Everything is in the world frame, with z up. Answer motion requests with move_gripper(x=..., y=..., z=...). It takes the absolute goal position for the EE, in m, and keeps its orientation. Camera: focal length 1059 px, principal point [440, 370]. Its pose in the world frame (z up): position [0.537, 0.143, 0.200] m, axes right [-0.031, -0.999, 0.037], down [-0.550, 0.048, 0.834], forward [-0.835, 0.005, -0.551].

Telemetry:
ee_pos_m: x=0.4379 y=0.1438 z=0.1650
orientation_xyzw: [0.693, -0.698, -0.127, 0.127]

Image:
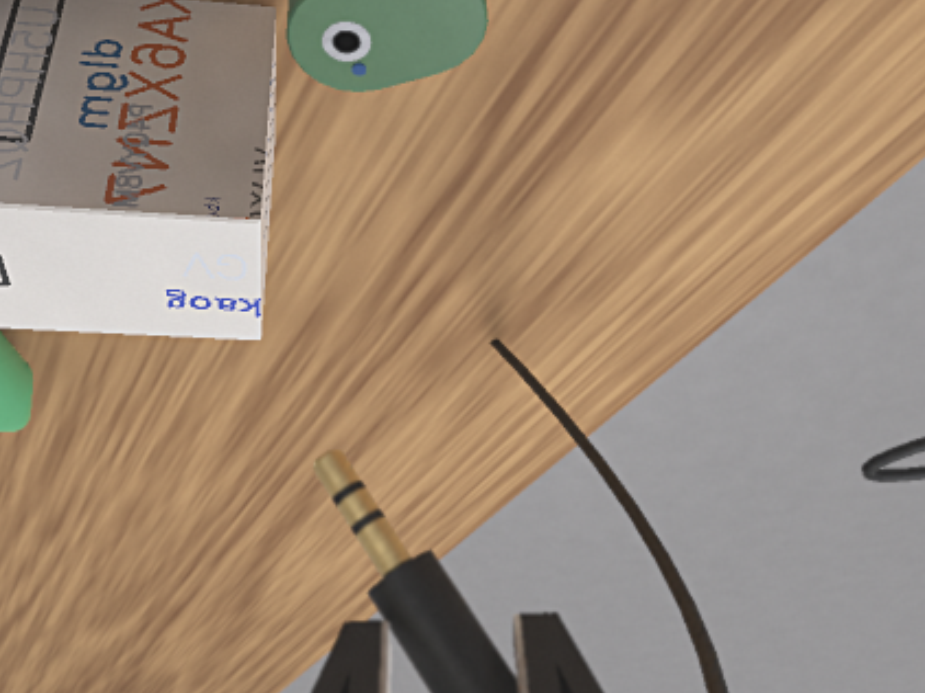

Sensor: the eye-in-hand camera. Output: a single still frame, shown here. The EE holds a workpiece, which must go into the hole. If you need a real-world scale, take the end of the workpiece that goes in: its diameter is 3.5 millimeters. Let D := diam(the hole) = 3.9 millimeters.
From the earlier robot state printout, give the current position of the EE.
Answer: x=0.4379 y=0.1438 z=0.1650
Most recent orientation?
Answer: [0.693, -0.698, -0.127, 0.127]
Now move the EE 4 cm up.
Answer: move_gripper(x=0.4379, y=0.1438, z=0.2050)
